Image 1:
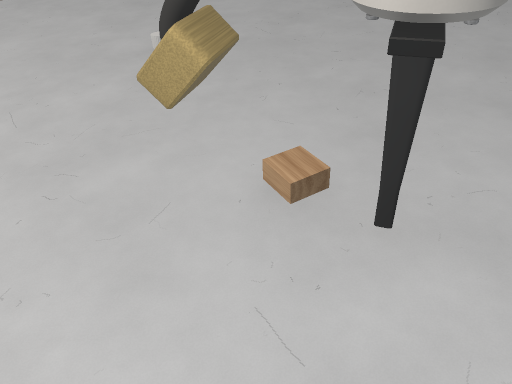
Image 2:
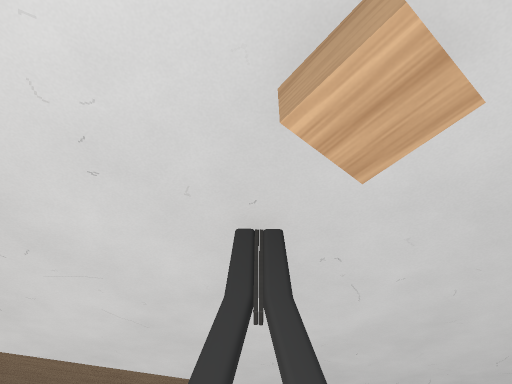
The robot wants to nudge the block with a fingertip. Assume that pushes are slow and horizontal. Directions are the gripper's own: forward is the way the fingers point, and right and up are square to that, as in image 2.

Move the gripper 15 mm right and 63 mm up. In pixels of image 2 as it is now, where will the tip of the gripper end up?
(325, 70)

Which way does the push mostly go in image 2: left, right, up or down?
up

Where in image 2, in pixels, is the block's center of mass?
(371, 94)

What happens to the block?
It slides, and turns clockwise by about 30° (seen from above).

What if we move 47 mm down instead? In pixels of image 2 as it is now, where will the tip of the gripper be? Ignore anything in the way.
(258, 297)
